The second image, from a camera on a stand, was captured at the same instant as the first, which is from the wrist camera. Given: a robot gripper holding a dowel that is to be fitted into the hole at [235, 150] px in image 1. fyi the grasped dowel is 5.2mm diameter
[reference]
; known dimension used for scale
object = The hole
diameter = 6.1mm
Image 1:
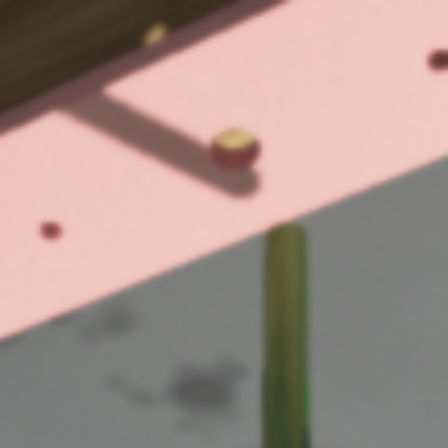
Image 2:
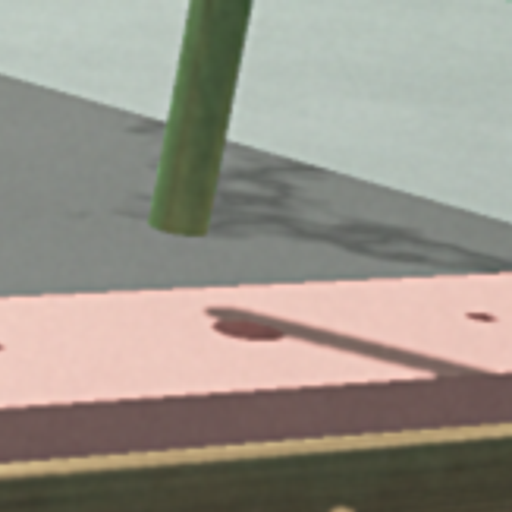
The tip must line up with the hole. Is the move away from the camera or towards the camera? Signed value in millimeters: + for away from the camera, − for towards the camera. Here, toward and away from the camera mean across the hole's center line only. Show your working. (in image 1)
Image 1: tip at [286, 238], hole at [235, 150]
Image 2: tip at [177, 228], hole at [247, 330]
Let g be the gap along the axis, d the offset away from image 1's camera, and s the offset to the right in image 1
s ≈ 5.4 mm
In image 1 it looks 10.2 mm out along the axis: 0.6 g + 0.8 d - 0.02 s = 10.2
In image 2 it looks 7.6 mm out along the axis: 0.97 g + 0.25 d - 0.06 s = 7.6
Solving: g = 6.0 mm, d = 8.4 mm
Answer: -8.4
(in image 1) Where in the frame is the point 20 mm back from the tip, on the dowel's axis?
[286, 359]
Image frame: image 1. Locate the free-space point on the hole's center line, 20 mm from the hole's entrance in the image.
[238, 267]
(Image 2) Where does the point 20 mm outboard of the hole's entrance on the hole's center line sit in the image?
[287, 87]
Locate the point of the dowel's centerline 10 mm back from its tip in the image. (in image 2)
[200, 109]
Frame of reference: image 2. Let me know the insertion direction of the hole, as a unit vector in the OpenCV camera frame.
[-0.10, 0.90, 0.42]
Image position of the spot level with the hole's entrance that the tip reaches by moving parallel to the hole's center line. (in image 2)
[167, 297]
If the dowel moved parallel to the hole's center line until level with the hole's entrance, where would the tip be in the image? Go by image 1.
[284, 205]
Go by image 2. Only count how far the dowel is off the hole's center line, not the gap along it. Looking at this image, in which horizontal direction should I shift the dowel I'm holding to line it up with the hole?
To the right.
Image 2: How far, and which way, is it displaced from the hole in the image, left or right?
7.1 mm left
